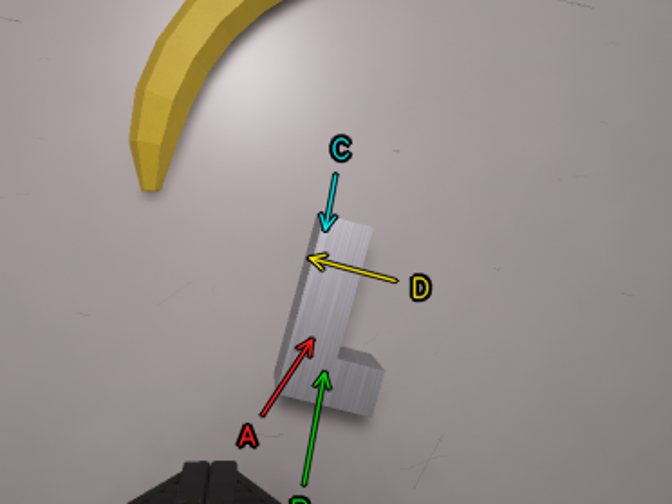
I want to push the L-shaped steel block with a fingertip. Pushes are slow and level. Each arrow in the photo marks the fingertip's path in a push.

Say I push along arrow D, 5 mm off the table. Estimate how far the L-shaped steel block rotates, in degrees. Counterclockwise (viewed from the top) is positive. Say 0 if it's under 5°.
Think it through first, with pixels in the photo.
The push goes from (395, 280) to (310, 258).
In the photo, it goes mostly left.
The center of mass is at (326, 321). Projected to the push's height, it's at (323, 317).
The push's line passes above the center of mass.
Pushing left, above the center of mass, turns it counterclockwise.
Answer: 45
